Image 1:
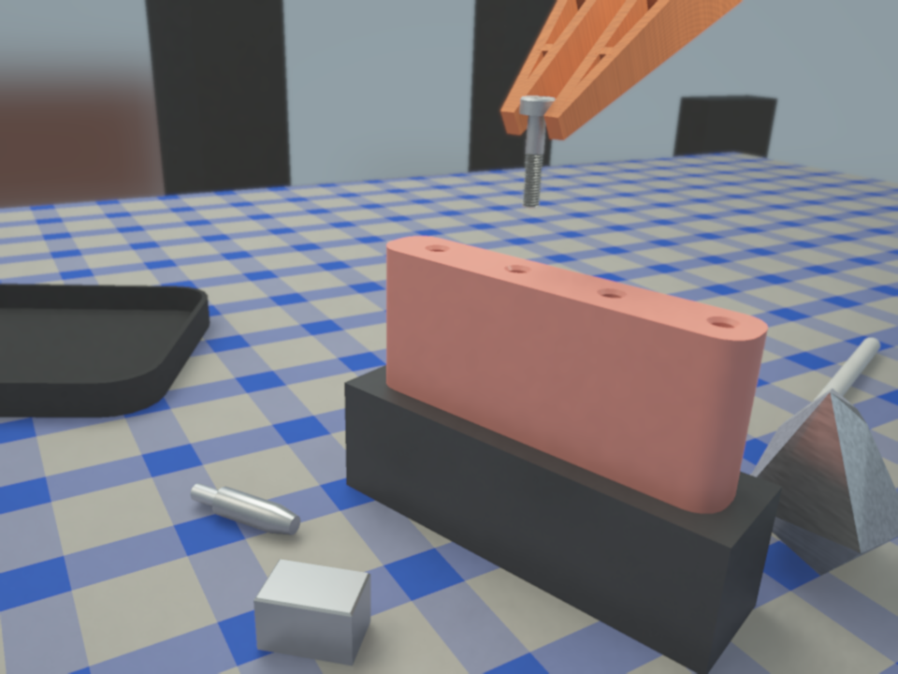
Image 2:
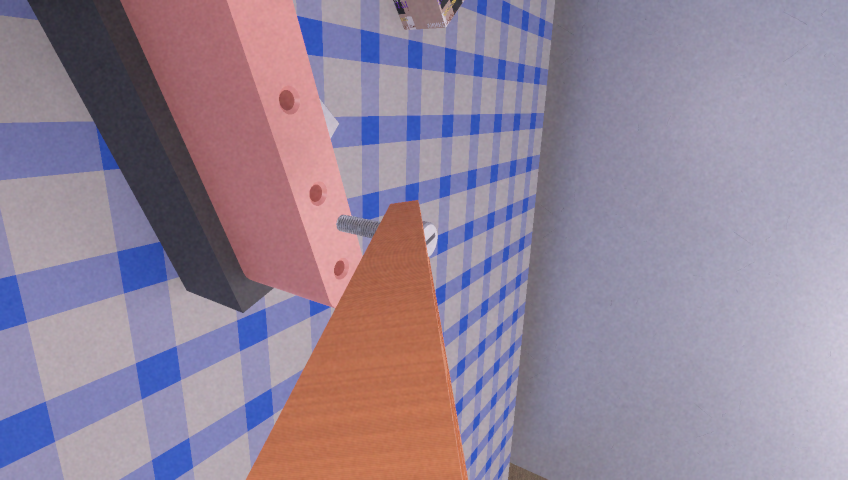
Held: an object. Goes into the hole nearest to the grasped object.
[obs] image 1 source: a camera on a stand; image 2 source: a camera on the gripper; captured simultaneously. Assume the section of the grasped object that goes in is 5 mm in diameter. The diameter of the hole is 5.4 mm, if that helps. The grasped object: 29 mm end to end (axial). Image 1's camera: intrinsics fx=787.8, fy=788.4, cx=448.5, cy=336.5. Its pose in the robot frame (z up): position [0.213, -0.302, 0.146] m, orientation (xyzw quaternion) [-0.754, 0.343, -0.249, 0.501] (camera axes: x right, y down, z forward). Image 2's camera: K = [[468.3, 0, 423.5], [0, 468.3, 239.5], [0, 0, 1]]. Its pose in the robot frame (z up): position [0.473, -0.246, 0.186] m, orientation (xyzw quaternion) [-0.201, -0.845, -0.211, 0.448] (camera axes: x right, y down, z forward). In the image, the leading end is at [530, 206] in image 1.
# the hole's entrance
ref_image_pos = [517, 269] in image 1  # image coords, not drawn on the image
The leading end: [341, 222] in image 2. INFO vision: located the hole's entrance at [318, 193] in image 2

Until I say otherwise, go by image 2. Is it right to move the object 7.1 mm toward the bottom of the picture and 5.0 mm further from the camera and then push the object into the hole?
No. That move goes the wrong way. Shift the object 7.1 mm toward the top of the picture and 5.0 mm further from the camera. Then slide it straight in.
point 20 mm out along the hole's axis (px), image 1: [522, 196]
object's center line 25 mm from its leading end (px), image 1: [537, 113]
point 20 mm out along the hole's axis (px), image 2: [369, 202]
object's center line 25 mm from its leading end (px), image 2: [415, 238]
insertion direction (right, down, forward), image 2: [-0.84, -0.18, 0.51]
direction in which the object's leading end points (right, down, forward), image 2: [-0.84, -0.18, 0.51]
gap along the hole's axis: 15.7 mm
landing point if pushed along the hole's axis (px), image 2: [302, 214]
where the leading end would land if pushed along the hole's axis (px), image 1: [526, 260]
